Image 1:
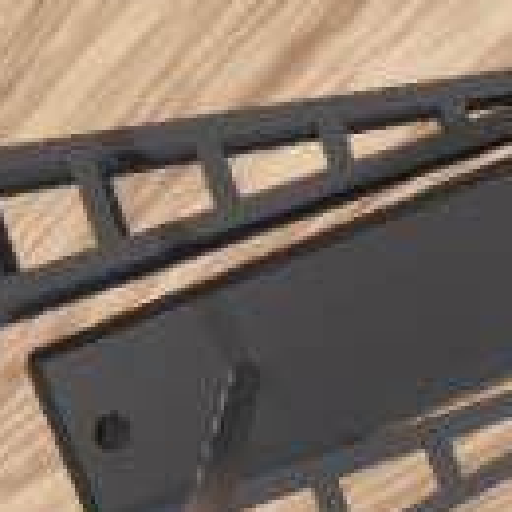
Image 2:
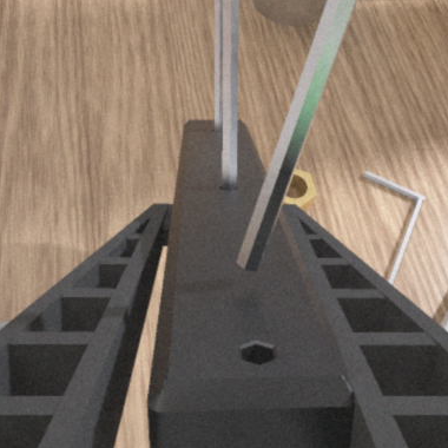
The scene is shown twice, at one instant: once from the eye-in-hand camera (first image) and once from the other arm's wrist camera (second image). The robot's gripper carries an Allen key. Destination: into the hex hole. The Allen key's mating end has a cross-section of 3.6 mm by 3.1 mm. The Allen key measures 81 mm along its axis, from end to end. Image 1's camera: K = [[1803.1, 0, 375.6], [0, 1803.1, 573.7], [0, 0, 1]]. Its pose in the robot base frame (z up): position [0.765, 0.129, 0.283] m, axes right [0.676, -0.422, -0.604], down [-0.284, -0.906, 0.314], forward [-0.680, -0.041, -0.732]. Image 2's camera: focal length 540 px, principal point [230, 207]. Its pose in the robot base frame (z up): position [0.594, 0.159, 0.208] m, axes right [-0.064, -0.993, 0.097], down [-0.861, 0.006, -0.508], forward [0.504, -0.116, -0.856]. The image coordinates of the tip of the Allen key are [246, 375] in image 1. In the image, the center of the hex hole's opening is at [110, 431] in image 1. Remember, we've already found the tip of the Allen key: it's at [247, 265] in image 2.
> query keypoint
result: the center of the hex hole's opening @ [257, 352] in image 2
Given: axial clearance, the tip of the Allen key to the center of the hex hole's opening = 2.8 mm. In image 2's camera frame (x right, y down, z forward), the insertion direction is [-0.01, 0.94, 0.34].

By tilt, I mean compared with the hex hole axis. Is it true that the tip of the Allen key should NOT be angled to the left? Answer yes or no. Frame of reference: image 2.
yes
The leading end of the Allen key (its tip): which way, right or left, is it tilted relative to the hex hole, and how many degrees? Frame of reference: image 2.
Left, 17°
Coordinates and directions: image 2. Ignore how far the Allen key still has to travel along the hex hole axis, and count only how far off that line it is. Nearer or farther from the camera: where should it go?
nearer
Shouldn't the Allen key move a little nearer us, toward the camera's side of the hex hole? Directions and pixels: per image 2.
Yes
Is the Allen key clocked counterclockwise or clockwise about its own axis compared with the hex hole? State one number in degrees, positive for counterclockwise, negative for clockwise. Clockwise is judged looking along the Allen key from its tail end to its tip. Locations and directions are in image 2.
-22
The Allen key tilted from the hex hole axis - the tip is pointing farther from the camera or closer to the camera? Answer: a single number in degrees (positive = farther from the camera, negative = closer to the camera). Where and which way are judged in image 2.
+2
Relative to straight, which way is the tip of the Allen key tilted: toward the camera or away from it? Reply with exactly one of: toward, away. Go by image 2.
away
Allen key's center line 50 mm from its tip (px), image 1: [210, 501]
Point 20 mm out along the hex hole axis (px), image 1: [73, 423]
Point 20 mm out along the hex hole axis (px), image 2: [262, 186]
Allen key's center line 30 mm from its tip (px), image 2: [321, 58]
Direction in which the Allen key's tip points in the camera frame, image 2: [-0.29, 0.88, 0.36]
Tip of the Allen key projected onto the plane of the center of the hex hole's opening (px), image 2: [247, 283]
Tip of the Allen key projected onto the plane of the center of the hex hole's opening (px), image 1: [249, 377]
